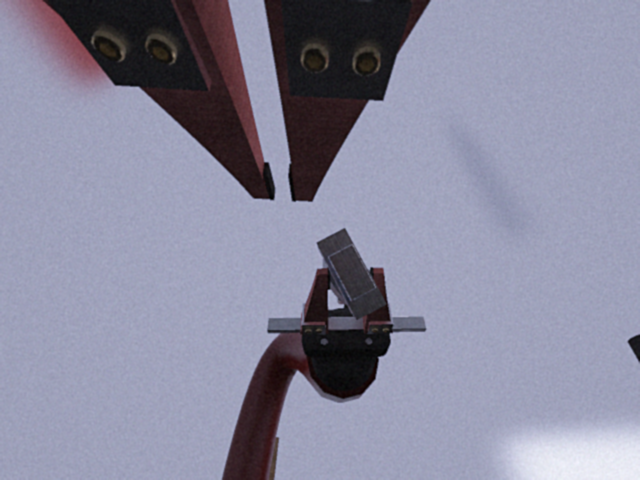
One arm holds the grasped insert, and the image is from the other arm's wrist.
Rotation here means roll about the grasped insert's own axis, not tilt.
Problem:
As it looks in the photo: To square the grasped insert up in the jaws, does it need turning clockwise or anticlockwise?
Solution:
Clockwise
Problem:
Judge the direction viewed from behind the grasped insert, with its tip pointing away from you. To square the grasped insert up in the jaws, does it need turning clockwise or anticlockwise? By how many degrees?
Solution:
27 degrees anticlockwise
